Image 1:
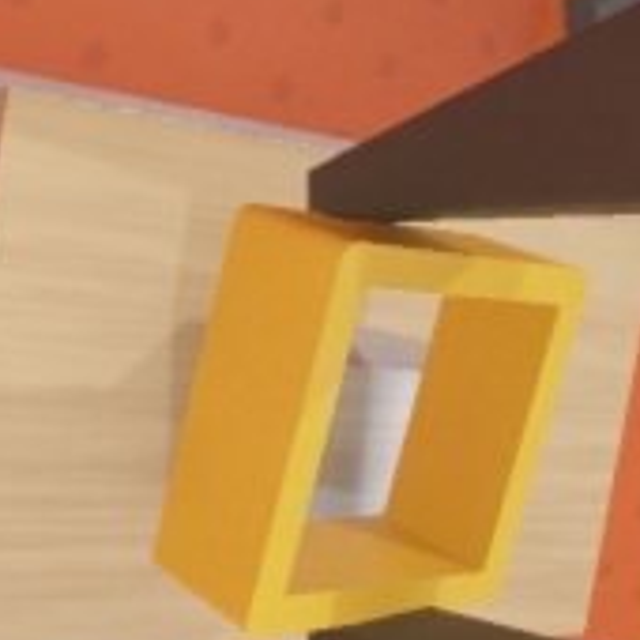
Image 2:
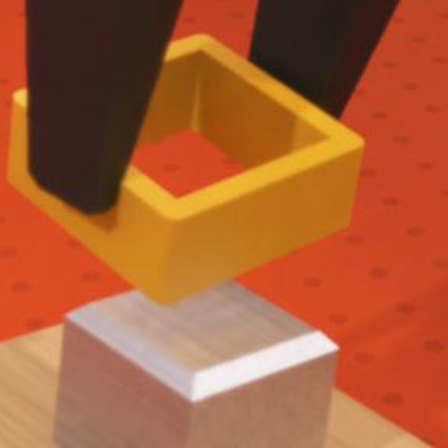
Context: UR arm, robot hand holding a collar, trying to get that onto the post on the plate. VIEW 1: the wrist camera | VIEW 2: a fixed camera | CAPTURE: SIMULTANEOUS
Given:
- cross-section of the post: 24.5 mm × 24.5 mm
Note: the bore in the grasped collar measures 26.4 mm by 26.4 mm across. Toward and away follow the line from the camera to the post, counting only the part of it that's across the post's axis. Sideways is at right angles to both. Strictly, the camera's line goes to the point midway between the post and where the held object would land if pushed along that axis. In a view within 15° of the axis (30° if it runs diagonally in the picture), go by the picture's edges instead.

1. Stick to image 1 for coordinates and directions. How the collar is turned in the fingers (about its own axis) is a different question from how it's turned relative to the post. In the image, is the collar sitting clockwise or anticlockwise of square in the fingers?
clockwise
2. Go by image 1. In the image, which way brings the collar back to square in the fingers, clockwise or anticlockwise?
anticlockwise
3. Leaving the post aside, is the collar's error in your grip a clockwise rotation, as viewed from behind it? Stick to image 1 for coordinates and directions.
Yes
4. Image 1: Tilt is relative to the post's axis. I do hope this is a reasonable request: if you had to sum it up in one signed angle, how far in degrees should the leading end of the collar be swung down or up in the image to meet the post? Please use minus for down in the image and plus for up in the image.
-5°
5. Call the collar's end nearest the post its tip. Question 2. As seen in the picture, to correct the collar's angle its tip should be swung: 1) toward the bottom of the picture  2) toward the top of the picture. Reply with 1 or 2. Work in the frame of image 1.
1
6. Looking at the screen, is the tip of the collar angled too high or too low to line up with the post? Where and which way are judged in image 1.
Too high
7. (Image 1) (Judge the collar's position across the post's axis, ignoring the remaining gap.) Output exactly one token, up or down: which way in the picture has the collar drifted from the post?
up
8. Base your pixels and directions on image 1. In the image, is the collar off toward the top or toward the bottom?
Top
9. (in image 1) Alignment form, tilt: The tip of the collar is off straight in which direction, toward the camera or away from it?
The tip is off straight by 10° toward the camera.
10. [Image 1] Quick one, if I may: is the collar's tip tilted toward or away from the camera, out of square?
Toward
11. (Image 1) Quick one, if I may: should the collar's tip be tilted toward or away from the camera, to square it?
Away
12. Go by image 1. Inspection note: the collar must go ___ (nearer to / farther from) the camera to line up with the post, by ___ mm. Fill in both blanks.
Farther from, 18.0 mm
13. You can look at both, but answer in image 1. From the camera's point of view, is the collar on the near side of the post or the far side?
The near side.
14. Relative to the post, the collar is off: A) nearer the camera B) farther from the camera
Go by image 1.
A
